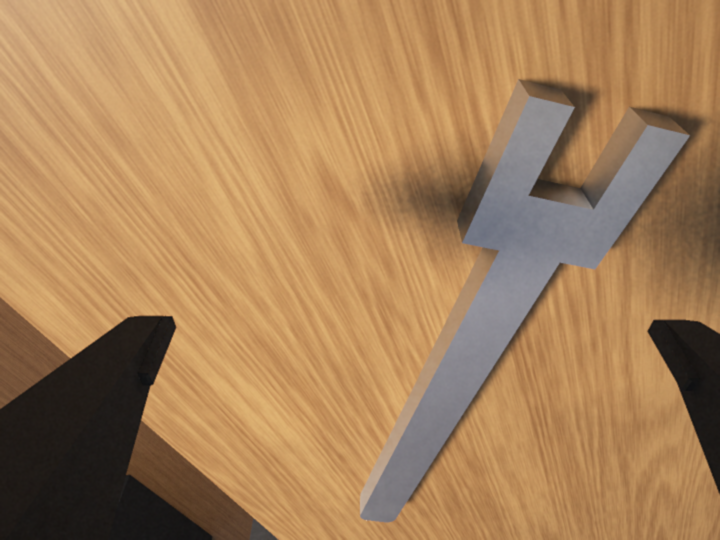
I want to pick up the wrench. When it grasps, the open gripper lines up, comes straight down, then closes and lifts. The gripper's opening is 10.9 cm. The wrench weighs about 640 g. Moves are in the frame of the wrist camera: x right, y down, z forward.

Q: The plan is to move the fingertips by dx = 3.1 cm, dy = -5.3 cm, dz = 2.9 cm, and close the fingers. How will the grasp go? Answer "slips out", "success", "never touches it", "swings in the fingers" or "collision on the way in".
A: swings in the fingers
